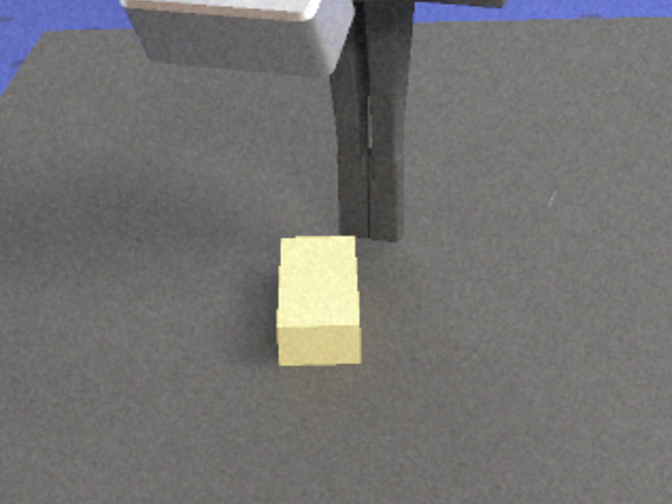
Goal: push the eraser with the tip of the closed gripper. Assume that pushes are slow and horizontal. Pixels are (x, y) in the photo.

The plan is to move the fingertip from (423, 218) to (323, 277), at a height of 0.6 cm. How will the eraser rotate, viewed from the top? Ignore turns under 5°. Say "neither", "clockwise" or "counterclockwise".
counterclockwise

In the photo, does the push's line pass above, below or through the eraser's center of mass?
Above it

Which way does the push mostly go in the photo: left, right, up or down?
left
